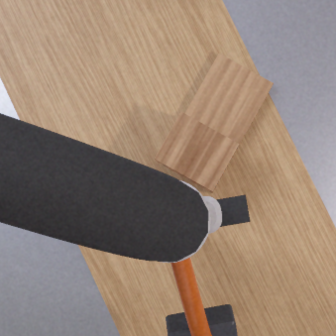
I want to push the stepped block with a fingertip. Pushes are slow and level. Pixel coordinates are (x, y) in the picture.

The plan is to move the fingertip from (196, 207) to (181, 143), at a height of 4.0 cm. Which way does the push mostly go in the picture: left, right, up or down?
up

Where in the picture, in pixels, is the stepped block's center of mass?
(204, 141)

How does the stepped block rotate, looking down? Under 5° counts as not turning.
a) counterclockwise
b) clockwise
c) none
b
